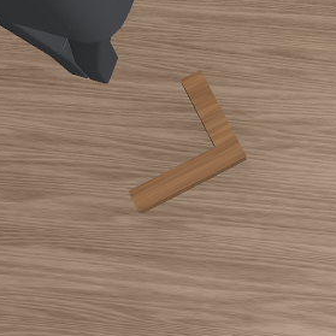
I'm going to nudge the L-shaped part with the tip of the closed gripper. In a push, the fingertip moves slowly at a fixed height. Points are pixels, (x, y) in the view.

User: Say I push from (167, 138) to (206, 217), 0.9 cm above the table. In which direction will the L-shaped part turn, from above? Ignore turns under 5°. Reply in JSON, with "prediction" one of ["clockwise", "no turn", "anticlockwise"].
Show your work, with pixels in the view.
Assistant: In the view, it goes mostly down.
The center of mass is at (197, 148).
The push's line passes left of the center of mass.
Pushing down, left of the center of mass, turns it counterclockwise.
Answer: {"prediction": "anticlockwise"}
